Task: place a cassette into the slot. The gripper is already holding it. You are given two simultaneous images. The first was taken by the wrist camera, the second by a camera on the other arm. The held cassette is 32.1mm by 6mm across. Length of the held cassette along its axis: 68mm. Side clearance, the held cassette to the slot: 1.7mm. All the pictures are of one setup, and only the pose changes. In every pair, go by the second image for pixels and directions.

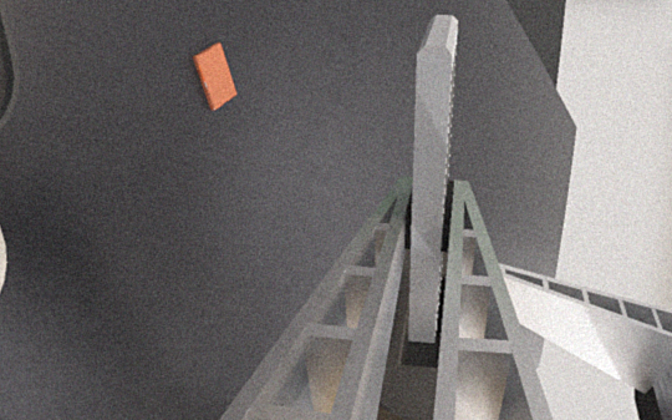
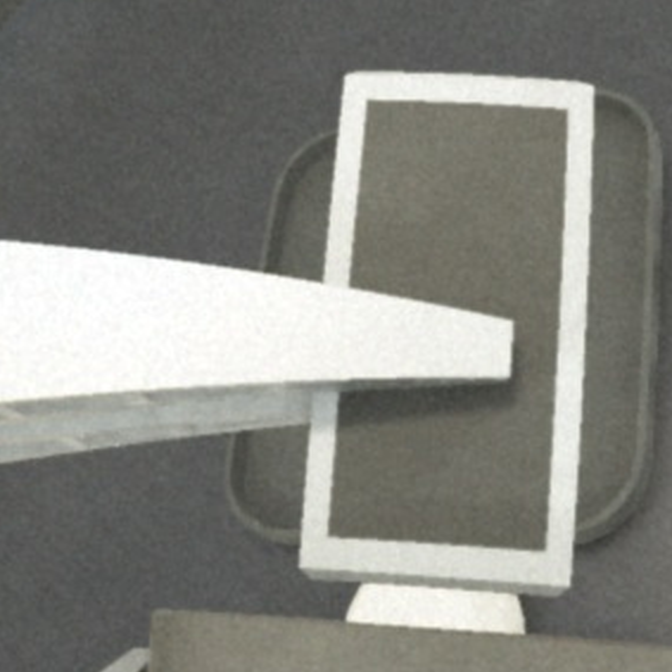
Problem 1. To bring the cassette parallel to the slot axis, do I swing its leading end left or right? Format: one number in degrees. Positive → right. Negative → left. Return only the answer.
0
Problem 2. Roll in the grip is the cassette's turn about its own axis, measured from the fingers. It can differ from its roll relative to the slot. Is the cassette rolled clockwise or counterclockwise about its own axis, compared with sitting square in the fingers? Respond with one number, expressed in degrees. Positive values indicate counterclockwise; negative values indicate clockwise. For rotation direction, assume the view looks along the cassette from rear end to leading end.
0
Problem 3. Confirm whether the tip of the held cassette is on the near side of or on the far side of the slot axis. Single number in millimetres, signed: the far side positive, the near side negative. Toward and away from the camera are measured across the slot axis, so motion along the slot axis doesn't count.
0
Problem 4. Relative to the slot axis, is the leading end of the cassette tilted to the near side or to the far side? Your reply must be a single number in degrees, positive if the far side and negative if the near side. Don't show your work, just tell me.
0
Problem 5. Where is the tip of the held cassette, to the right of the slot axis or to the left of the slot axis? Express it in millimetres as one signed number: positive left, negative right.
0

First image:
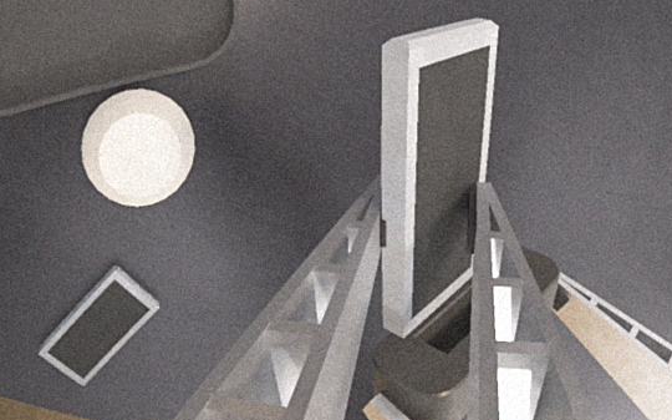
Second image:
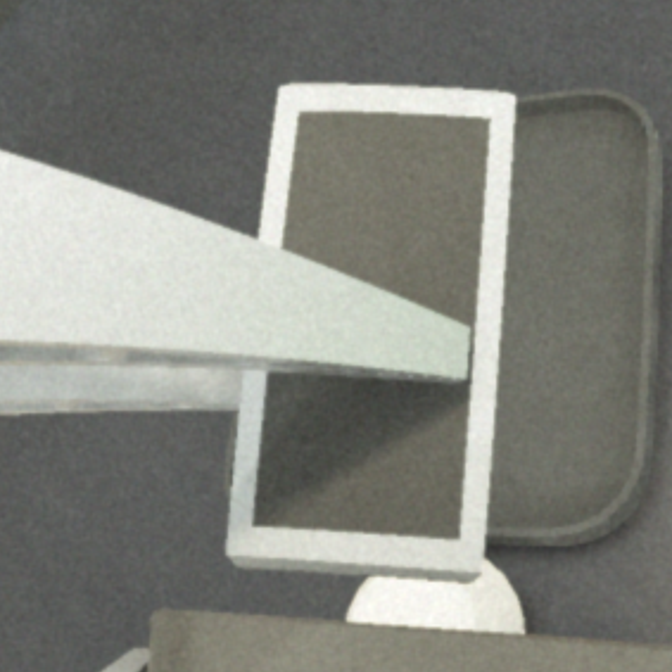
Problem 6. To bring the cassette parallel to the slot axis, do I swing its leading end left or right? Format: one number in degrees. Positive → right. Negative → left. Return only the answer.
0
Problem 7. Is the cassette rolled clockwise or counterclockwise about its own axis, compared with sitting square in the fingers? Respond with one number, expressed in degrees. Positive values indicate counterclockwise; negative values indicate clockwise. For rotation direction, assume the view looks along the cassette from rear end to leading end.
-31
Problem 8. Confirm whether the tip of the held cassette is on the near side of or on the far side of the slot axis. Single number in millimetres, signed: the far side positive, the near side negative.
6
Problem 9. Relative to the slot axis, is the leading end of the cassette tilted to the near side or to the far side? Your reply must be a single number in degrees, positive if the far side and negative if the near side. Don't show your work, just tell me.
0
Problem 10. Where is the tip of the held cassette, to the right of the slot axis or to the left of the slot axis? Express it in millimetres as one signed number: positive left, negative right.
10

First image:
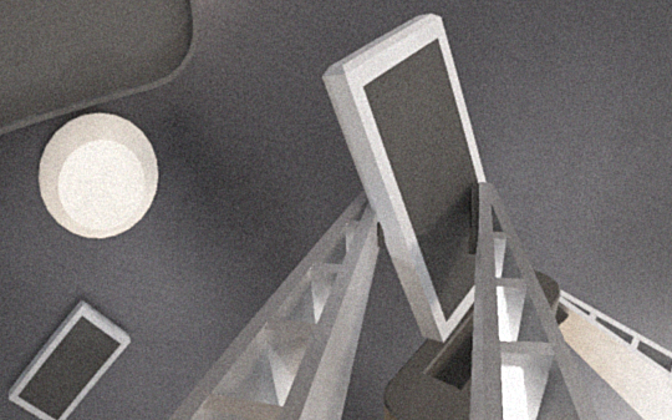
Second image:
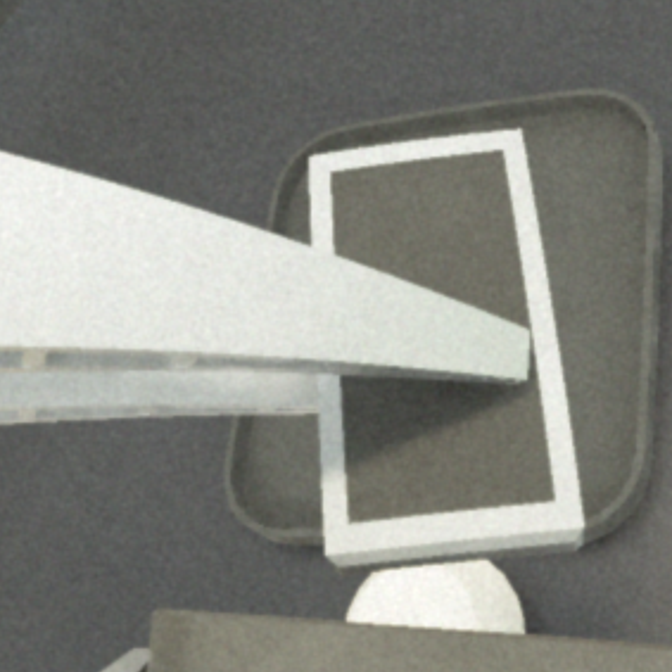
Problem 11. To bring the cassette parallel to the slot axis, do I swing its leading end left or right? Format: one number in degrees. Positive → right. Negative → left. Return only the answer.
-9
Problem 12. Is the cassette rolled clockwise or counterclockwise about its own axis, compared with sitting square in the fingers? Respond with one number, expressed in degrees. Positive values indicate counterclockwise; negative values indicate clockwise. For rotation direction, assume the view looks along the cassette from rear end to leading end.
-29
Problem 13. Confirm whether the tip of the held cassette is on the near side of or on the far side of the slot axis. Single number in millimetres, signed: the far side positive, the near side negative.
5
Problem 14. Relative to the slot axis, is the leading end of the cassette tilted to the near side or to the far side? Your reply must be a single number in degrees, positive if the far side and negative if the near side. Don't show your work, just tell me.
-16
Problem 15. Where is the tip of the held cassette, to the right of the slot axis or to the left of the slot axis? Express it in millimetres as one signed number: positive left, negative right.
-3
